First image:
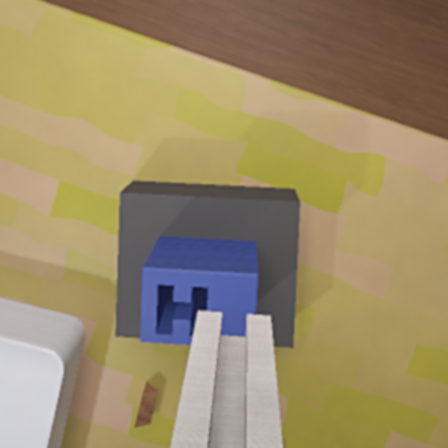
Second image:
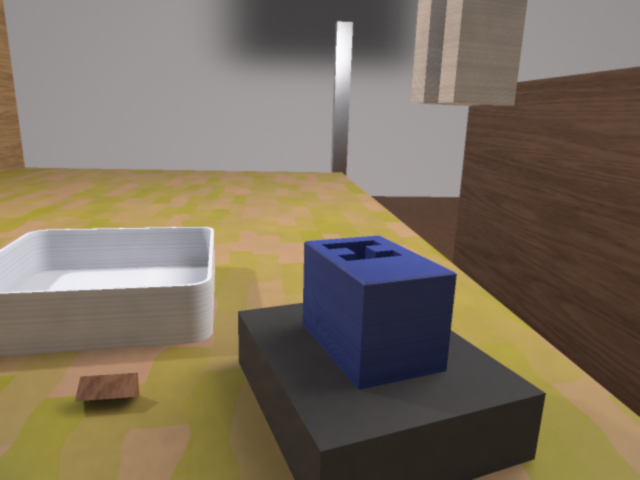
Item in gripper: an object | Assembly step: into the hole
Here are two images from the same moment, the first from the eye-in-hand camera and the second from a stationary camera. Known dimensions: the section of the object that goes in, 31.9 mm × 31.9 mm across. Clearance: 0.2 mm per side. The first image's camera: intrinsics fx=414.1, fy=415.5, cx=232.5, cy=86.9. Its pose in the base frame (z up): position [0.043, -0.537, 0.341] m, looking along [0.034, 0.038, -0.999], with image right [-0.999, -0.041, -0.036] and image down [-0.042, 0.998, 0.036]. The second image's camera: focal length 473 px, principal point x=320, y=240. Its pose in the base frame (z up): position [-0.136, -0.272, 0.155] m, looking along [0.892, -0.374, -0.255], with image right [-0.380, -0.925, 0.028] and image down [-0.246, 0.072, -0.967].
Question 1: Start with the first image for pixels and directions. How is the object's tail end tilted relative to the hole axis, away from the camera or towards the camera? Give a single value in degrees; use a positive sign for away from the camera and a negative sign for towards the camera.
0

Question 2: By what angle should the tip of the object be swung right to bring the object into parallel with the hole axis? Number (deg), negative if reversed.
0

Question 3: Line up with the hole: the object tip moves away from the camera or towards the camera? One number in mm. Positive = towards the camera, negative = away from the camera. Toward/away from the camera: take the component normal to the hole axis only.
-33

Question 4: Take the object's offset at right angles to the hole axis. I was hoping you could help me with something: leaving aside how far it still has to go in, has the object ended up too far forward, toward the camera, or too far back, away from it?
forward

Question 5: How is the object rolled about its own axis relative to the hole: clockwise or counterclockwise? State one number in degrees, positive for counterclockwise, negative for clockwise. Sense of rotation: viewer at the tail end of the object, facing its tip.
-1

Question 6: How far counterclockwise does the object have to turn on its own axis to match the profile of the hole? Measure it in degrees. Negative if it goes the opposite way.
1

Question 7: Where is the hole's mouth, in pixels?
x=181, y=310

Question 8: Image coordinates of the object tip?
x=232, y=348

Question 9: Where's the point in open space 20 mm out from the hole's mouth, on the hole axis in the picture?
x=176, y=330

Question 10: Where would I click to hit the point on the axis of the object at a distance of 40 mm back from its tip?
x=228, y=425

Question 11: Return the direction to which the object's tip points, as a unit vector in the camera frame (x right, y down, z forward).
[0.04, -0.04, 1.00]

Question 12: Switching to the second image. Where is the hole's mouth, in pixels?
x=360, y=249

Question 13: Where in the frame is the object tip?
x=460, y=104

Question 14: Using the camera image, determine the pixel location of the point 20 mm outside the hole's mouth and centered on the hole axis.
x=362, y=212

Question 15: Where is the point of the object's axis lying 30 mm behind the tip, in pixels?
x=467, y=32

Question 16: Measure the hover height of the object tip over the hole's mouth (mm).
75 mm

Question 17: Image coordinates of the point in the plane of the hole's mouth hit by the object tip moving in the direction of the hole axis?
x=444, y=263

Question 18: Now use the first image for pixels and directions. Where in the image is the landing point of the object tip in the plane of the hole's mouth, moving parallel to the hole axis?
x=236, y=268
